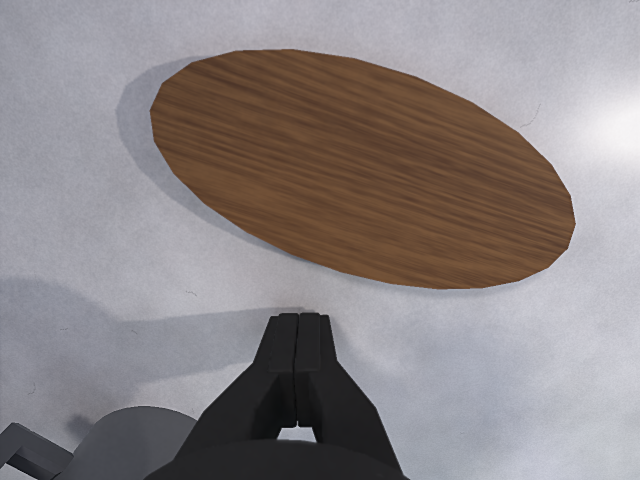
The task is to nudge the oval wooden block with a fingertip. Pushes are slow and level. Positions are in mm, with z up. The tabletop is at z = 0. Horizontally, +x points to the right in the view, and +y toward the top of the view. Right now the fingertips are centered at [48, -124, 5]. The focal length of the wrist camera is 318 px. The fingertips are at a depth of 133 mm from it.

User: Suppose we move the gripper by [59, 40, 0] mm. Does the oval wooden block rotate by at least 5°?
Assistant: Yes.
